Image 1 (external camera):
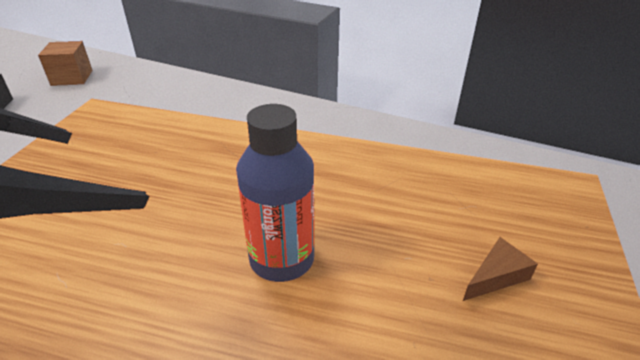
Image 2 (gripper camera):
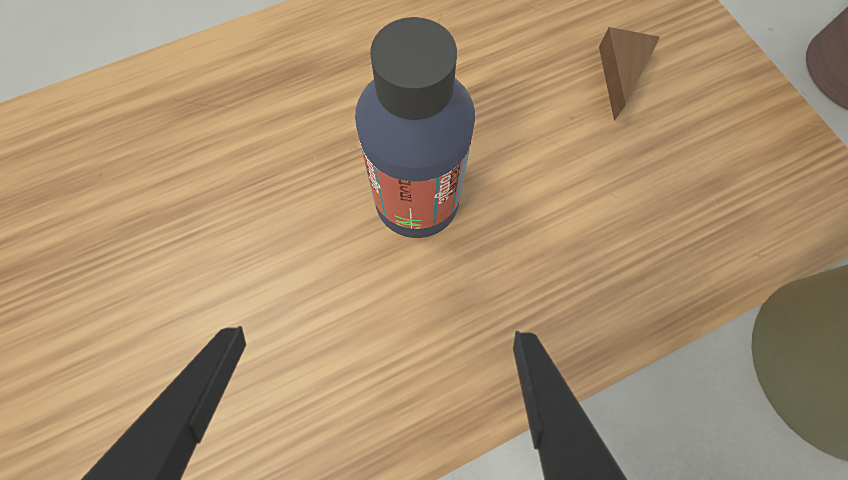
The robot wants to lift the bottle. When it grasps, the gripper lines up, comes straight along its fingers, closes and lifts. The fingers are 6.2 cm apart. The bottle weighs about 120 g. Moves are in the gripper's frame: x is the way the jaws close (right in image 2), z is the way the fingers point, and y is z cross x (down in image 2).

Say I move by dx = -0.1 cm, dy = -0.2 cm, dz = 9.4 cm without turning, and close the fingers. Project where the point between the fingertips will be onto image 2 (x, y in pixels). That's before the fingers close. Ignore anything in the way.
[398, 169]

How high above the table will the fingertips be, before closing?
7.1 cm

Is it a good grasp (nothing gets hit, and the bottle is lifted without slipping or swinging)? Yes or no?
No

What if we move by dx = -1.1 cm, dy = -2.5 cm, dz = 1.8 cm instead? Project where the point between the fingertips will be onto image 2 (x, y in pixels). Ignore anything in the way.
[336, 204]

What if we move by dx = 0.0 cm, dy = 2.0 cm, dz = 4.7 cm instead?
[394, 284]

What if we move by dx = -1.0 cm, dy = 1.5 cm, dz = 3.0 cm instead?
[356, 304]

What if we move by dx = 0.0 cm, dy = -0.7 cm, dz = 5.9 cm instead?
[394, 196]
